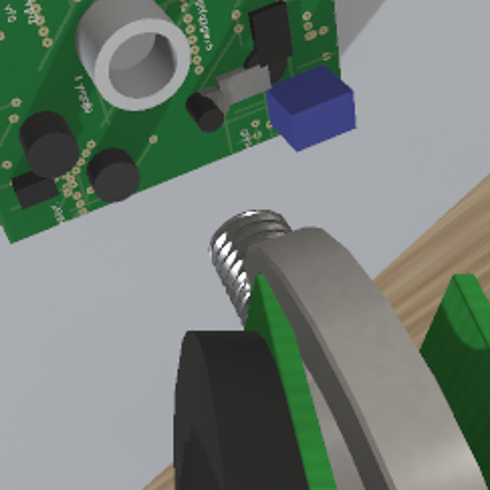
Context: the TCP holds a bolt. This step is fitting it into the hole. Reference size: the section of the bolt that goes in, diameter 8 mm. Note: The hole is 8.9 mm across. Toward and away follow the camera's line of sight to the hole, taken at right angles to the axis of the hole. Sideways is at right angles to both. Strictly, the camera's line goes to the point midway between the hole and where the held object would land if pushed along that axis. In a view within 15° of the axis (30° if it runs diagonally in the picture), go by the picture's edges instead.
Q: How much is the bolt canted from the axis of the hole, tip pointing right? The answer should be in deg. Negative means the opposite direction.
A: 5
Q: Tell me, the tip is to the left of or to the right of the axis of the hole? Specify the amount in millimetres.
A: 1.8 mm left
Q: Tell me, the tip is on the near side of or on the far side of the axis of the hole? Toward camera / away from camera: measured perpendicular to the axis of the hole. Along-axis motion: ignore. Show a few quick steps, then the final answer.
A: Tip at (247, 238), hole at (143, 66)
Gap along the axis ≈ 30.3 mm
Pushed straight in, it lands at (142, 89)
Its miss has a component of 18.5 px to the far side
Scale that way ≈ 6.72 px/mm
Offset = 18.5 / 6.72 = 2.8 mm
Answer: Far side
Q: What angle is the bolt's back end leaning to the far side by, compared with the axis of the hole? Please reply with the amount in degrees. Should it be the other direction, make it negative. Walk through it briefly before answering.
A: If it were straight, the bolt would be seen about 47° from end-on
It's seen about 50° from end-on
Its back end leans 50 - 47 = 3° to the far side, so its tip points to the near side
Answer: 3
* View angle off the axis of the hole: 33°
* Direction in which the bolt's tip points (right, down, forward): [-0.20, -0.62, 0.76]
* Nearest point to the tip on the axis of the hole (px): (250, 210)
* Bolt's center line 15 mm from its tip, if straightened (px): (328, 353)
